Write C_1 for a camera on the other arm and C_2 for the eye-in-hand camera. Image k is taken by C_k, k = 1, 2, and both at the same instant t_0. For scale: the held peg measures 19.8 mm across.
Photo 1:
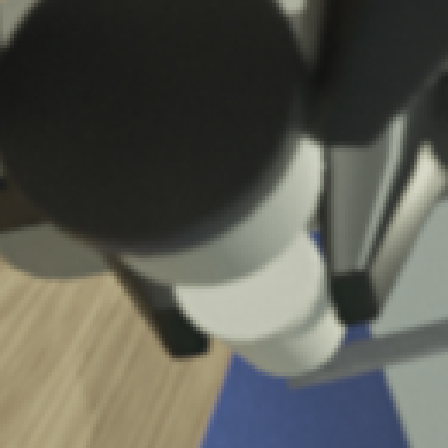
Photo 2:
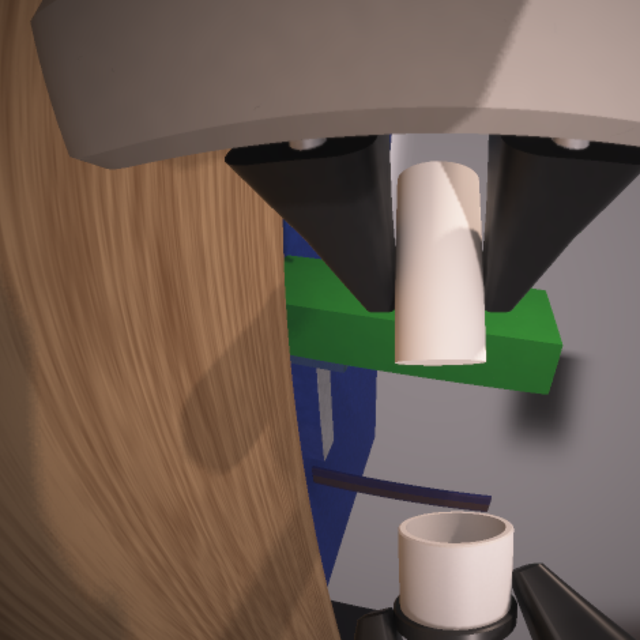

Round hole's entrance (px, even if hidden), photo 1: (204, 173)
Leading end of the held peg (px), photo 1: (243, 268)
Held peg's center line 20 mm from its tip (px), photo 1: (266, 295)
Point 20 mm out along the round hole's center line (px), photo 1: (241, 223)
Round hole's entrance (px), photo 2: (455, 526)
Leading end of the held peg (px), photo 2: (440, 362)
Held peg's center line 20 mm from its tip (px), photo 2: (439, 273)
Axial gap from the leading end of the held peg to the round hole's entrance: 36.1 mm
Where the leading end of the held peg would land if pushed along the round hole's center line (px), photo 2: (440, 524)
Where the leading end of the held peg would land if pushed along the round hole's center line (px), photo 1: (177, 191)
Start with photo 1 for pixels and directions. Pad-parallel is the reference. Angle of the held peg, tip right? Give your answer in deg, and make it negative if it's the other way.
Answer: 1
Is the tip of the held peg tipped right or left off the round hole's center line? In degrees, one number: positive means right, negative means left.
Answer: 1
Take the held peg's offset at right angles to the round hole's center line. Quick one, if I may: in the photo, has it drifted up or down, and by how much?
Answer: Down, 1.8 mm
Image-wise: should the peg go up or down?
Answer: Up
